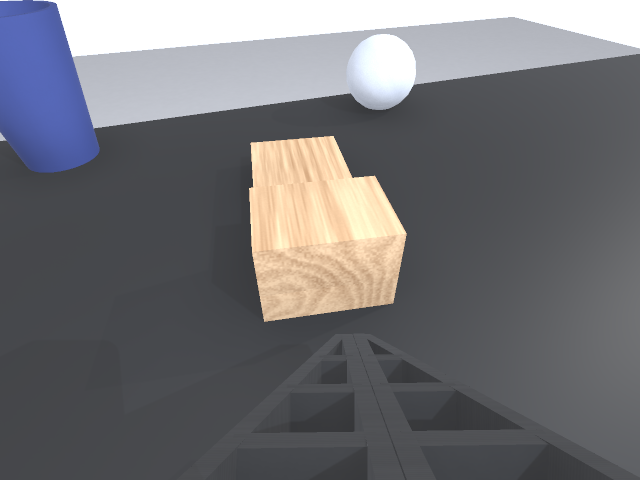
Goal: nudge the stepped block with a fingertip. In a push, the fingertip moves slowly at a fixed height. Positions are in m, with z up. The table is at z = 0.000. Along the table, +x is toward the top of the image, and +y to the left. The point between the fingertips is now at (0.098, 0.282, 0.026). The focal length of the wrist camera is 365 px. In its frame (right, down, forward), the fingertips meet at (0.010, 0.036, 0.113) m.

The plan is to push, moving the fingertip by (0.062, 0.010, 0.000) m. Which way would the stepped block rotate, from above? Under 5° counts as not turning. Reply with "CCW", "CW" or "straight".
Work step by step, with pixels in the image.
The push goes from (352, 356) to (319, 229).
In the image, it goes mostly up.
The center of mass is at (310, 213). Projected to the push's height, it's at (310, 194).
The push's line passes through the center of mass.
Pushing up, through the center of mass, slides it with almost no turn.
Answer: straight

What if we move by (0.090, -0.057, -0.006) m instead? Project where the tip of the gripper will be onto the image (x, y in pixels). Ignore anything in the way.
(452, 202)
